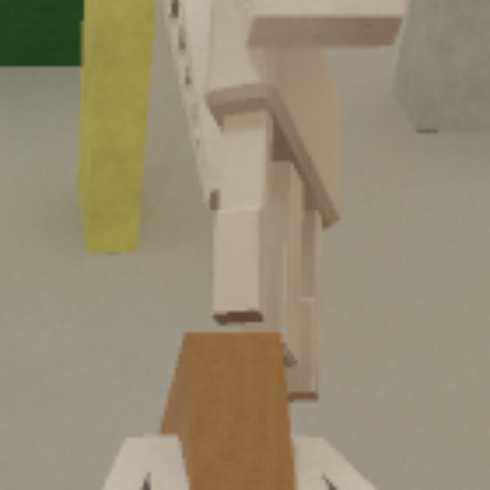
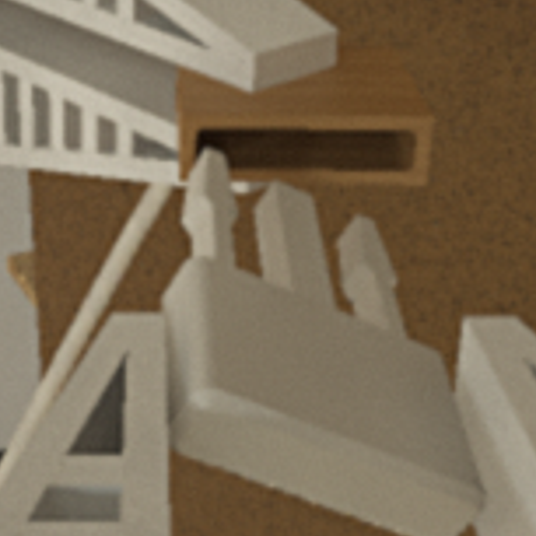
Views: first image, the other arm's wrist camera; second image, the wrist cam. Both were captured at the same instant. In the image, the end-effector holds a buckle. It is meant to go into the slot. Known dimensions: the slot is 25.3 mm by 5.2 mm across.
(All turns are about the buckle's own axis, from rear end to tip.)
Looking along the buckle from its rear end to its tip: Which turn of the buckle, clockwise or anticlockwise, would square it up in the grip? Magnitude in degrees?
26° anticlockwise
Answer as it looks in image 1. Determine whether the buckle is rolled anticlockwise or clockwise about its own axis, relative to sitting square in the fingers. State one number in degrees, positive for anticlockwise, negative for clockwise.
26
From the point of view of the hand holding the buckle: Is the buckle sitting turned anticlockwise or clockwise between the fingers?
Clockwise
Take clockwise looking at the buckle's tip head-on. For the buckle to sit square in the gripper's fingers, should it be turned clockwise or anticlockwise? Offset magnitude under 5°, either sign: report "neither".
Clockwise
